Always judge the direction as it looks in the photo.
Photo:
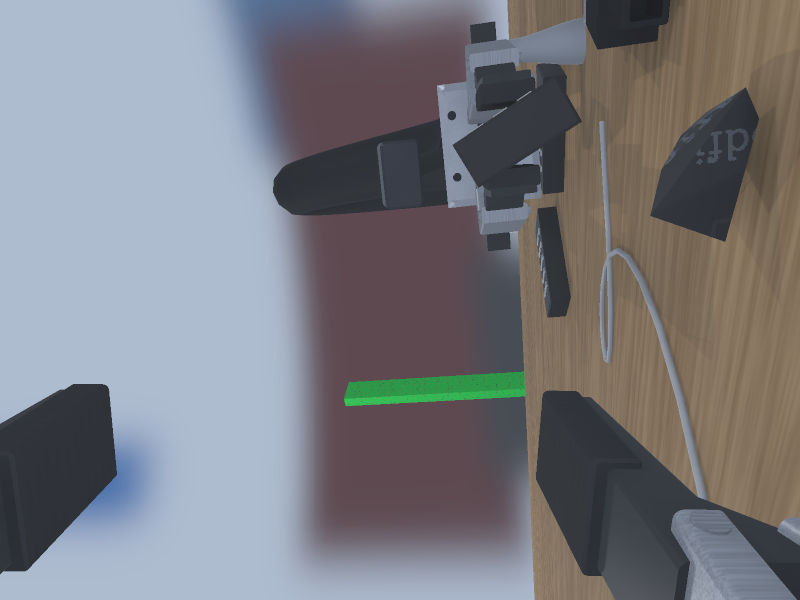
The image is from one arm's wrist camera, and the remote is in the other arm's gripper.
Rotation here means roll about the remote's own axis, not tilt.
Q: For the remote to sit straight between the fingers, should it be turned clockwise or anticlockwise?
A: clockwise
